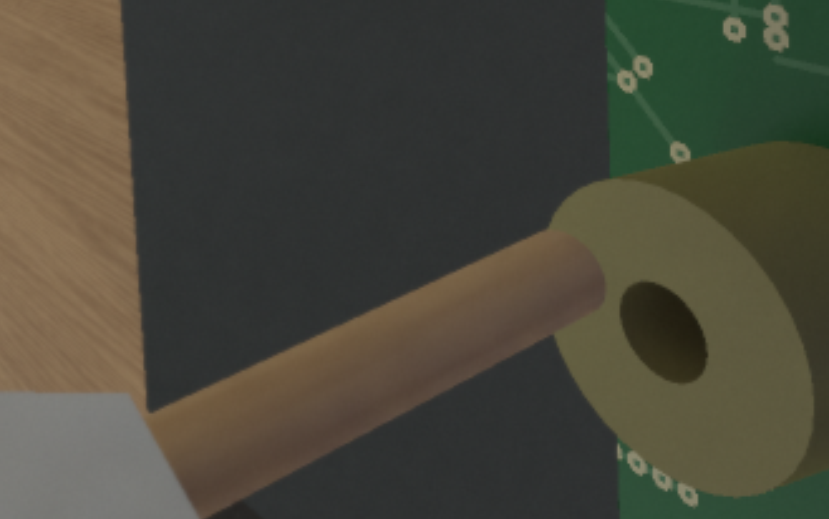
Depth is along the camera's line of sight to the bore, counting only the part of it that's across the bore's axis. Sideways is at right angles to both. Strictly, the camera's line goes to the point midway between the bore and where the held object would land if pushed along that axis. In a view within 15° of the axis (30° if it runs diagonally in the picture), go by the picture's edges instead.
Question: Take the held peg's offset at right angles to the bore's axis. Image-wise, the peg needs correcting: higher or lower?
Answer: Lower

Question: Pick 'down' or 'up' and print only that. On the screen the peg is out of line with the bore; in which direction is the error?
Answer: up

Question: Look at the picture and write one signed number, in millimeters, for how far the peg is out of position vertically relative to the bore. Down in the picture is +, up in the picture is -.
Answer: -4.0 mm

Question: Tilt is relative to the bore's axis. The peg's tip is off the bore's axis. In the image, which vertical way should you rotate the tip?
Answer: Down

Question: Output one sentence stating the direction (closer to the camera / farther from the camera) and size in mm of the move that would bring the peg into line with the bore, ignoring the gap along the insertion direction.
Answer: Move it 4.2 mm farther from the camera.

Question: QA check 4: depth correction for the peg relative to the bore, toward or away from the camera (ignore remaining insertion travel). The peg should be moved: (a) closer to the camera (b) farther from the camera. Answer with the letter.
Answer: b

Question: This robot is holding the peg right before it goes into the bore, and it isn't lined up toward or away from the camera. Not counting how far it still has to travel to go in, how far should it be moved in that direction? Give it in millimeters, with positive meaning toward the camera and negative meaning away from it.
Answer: -4.2 mm

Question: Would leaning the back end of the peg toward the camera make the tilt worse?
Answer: Yes

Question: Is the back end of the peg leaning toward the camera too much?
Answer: Yes
